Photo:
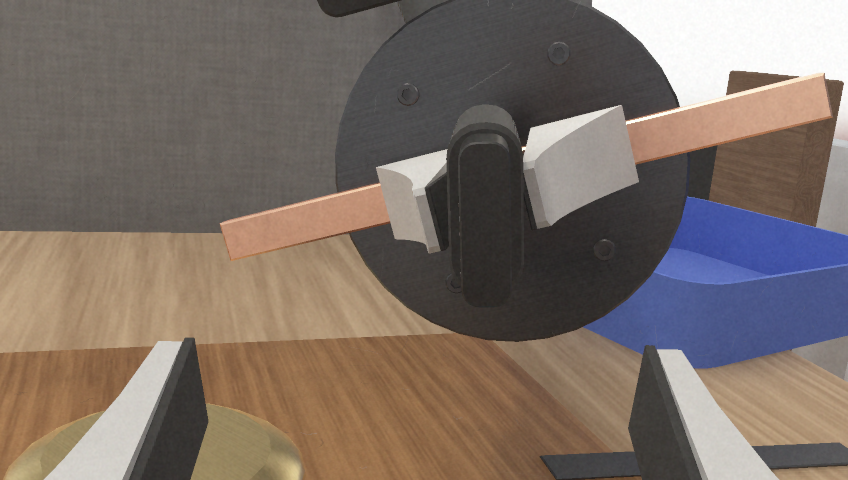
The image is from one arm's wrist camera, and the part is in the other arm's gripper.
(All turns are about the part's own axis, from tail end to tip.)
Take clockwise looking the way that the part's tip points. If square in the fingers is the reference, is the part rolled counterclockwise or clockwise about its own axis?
counterclockwise
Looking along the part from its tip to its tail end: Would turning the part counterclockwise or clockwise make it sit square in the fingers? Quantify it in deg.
counterclockwise, 13 deg
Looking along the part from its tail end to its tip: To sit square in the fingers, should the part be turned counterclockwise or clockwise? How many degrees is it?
clockwise, 13 deg
